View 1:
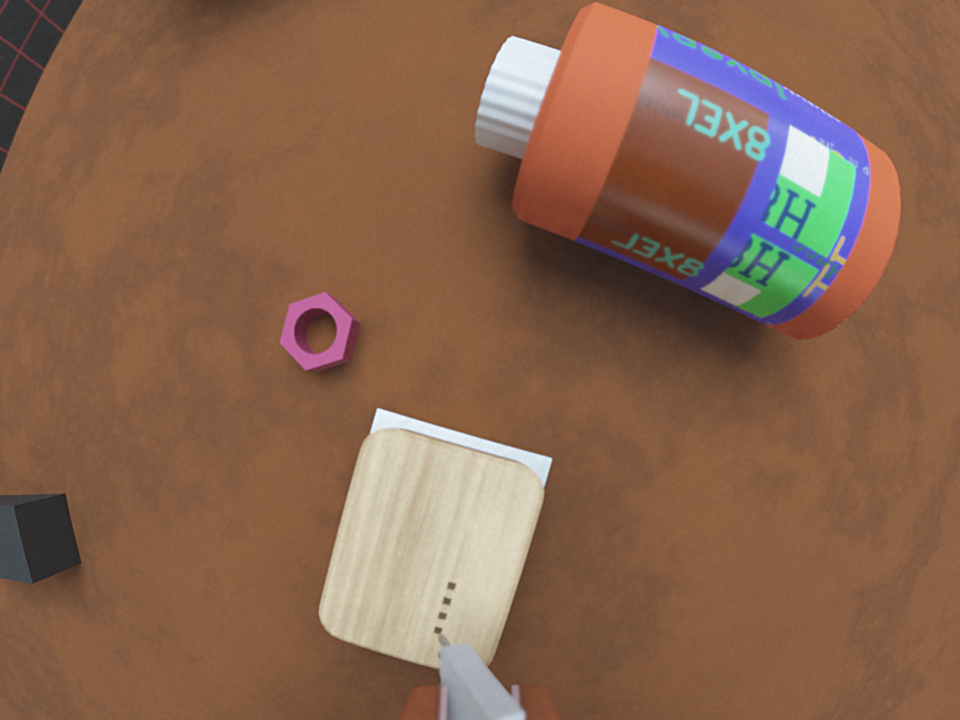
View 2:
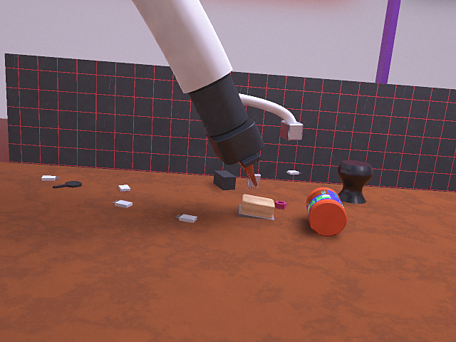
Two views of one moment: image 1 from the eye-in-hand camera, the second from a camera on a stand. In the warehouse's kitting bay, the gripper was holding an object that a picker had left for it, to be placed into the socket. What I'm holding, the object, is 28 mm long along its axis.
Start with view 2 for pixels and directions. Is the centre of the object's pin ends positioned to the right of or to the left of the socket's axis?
left

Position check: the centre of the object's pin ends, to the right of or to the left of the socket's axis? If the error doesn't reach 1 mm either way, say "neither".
left

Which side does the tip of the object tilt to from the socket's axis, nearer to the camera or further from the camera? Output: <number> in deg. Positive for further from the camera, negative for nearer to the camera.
21.5

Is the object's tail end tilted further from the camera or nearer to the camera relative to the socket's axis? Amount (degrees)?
21.5° nearer

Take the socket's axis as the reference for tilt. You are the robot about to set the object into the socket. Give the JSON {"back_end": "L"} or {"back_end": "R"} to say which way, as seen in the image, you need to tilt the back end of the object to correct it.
{"back_end": "L"}

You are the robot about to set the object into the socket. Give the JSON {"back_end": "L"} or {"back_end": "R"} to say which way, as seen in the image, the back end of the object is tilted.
{"back_end": "R"}

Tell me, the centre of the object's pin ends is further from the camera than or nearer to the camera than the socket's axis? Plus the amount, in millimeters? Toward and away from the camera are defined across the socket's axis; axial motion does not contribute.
1.7 mm nearer

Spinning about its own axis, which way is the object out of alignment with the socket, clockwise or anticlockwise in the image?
It's out anticlockwise.

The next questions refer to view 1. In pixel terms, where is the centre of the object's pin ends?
(441, 662)

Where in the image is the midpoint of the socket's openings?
(444, 609)

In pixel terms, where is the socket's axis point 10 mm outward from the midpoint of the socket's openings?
(441, 627)

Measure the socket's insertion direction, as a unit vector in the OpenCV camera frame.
[-0.02, 0.14, 0.99]

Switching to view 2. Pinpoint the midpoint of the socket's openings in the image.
(252, 200)

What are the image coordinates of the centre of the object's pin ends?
(251, 189)

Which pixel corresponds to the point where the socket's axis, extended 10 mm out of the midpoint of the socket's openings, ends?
(253, 193)

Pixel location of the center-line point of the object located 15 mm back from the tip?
(253, 181)

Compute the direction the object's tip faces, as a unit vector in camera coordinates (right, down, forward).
[-0.16, 0.80, 0.58]

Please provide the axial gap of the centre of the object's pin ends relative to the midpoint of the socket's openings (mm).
16.1

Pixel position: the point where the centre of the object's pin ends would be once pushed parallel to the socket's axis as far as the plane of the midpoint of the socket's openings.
(249, 200)

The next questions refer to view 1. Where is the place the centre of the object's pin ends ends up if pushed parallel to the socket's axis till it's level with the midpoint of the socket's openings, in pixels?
(445, 628)
